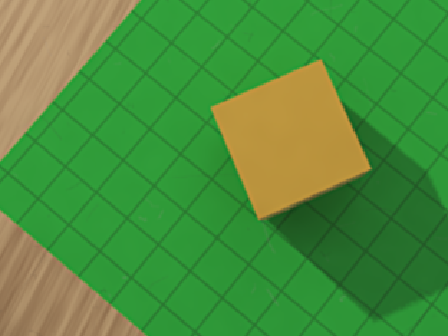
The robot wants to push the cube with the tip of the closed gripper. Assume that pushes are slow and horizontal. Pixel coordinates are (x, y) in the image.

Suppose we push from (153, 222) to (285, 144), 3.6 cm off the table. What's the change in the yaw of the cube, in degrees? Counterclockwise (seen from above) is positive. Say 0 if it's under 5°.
0
